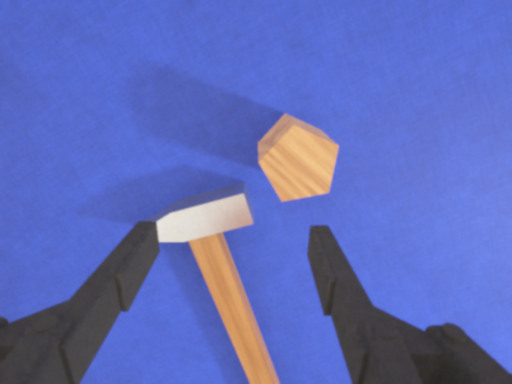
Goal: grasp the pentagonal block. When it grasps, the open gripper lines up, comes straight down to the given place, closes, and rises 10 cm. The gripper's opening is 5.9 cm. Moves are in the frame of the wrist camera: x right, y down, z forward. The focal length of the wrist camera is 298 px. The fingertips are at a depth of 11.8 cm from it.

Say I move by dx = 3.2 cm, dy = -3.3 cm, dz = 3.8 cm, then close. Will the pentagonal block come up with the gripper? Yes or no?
Yes
